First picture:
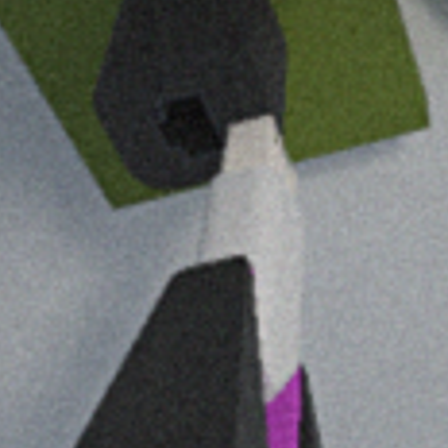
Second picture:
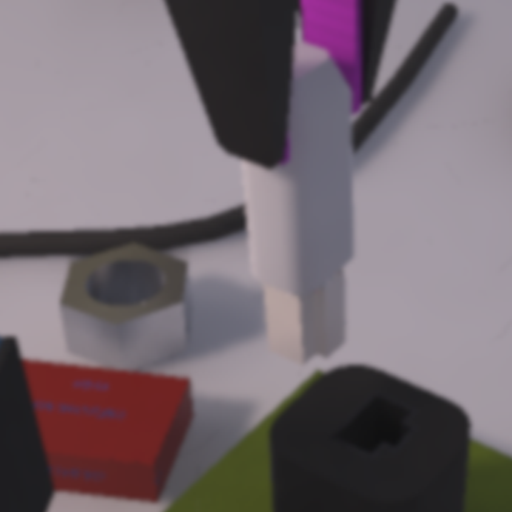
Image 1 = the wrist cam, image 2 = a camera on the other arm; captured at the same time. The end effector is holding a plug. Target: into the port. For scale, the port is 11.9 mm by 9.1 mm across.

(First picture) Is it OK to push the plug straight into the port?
Not yet. Tilt the plug's back end 2° away from the viewer, pivoting on its tip. Shift the plug 11.7 mm to the left and 5.6 mm away from the viewer. Then push it straight in.
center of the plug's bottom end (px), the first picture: (263, 149)
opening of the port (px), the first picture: (193, 126)
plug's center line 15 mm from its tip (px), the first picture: (257, 207)
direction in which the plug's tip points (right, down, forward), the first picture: [-0.03, -0.62, 0.78]
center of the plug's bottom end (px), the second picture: (308, 338)
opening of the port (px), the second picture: (374, 424)
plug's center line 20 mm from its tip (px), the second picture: (302, 237)
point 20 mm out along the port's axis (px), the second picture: (376, 326)
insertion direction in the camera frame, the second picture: [-0.06, 0.80, 0.59]
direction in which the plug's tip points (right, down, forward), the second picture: [-0.03, 0.78, 0.62]
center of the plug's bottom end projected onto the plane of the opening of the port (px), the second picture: (309, 392)
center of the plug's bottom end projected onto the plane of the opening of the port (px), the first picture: (266, 109)
